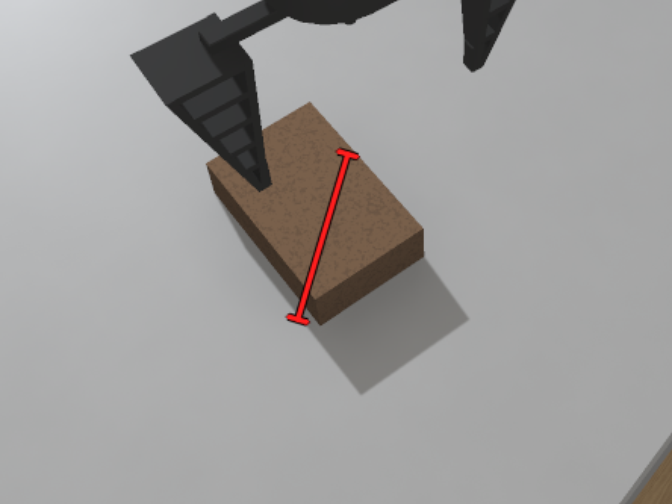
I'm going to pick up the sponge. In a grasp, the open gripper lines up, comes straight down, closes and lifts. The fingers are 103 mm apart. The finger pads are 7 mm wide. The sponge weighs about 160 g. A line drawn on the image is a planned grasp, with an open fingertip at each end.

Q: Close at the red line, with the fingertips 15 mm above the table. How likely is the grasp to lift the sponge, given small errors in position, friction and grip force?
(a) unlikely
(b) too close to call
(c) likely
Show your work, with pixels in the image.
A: Open fingertips: (297, 319) and (347, 154)
Way in: a finger hits the sponge at (341, 137).
Answer: a
